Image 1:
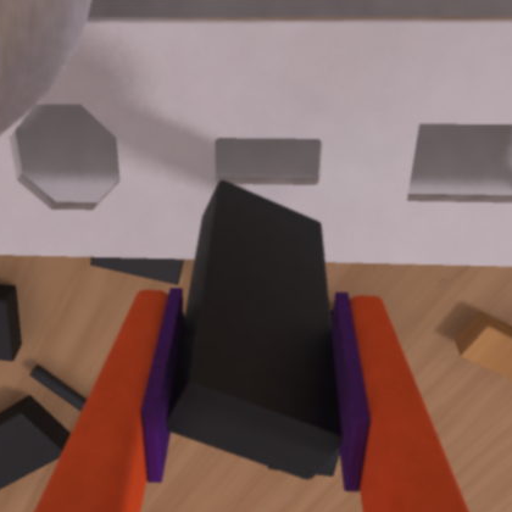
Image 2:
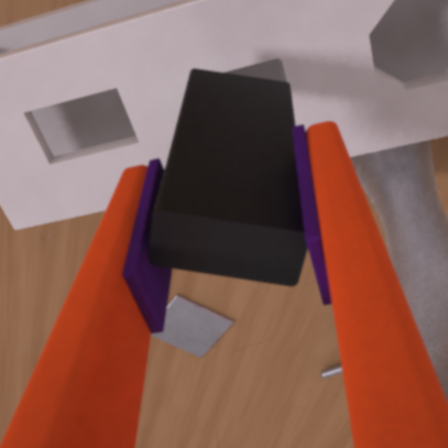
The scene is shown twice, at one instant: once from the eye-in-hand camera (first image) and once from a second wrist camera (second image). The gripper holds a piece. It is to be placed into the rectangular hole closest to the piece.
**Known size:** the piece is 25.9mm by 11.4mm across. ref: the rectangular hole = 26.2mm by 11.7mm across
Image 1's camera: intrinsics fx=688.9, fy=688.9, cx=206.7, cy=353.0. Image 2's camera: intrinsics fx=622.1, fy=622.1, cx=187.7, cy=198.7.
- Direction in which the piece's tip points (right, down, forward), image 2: [0.09, -0.52, 0.85]
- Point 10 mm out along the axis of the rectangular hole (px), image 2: [240, 102]
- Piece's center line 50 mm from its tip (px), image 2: [230, 195]
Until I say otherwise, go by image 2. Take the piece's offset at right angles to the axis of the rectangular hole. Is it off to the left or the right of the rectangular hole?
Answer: left
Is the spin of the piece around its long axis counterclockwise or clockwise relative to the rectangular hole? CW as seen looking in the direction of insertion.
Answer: Clockwise
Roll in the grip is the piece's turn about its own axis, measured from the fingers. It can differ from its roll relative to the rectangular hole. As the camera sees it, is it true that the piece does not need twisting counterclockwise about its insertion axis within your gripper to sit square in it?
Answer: No
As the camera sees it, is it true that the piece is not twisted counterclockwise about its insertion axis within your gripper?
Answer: Yes
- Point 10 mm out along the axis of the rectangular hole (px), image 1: [267, 176]
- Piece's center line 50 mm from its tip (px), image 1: [256, 360]
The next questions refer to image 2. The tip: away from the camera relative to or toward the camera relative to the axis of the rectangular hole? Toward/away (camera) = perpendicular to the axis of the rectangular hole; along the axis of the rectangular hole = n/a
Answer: Toward
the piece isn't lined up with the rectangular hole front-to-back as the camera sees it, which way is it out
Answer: forward, toward the camera
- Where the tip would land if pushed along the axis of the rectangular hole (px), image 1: [262, 188]
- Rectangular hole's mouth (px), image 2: [241, 87]
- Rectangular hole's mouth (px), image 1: [267, 161]
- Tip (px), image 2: [237, 95]
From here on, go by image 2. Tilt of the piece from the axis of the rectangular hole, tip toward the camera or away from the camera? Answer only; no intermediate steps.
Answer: Away
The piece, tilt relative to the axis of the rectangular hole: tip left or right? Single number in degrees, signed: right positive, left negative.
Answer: 1
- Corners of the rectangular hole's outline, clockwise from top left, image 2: [192, 80], [281, 57], [289, 93], [203, 115]
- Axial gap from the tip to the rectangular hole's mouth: 19.9 mm
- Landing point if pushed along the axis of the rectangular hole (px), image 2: [238, 64]
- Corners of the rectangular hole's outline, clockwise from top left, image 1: [214, 137], [322, 138], [318, 185], [214, 183]
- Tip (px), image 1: [261, 221]
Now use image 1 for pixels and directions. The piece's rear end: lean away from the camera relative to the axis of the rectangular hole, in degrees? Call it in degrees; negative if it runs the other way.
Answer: 4
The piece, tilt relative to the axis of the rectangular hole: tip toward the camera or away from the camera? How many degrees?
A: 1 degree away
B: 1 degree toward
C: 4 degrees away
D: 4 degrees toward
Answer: D
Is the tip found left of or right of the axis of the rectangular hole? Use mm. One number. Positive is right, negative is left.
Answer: -1.0
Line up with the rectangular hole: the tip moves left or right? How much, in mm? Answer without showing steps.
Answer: Right, 1.0 mm
